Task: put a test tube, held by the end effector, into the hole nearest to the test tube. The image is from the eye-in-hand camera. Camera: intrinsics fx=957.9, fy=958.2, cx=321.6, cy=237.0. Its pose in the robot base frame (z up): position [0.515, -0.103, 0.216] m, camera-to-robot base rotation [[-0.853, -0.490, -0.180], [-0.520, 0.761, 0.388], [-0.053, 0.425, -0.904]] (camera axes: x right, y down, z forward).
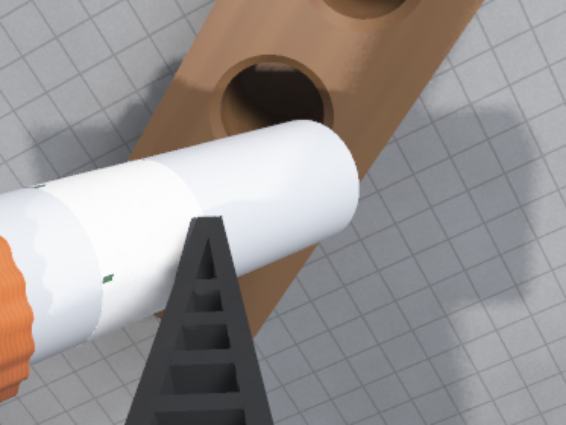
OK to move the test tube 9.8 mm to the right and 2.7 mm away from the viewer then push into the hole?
No. That move goes the wrong way. Swing the test tube's tail end 33° to the right, pivoting on its leading end. Move the test tube 9.8 mm to the left and 2.7 mm away from the viewer. Then guide it straight in.
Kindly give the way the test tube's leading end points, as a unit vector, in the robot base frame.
[-0.51, -0.19, -0.84]
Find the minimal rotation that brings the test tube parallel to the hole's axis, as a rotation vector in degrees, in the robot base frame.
[11, -31, 0]
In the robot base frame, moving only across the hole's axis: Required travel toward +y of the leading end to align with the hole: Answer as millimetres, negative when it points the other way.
5.5
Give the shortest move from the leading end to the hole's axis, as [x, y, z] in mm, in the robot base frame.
[8.6, 5.5, 0.0]
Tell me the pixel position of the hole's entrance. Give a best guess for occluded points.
(271,116)
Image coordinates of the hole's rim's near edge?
(282,66)
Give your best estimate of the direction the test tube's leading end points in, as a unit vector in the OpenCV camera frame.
[0.58, -0.25, 0.78]
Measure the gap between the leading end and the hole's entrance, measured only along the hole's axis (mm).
33.7 mm
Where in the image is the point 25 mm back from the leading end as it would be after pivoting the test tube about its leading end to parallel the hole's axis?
(300,244)
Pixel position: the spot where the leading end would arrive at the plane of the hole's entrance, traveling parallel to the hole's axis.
(322,116)
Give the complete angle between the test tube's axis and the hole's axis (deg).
33°
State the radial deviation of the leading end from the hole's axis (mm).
10.2 mm
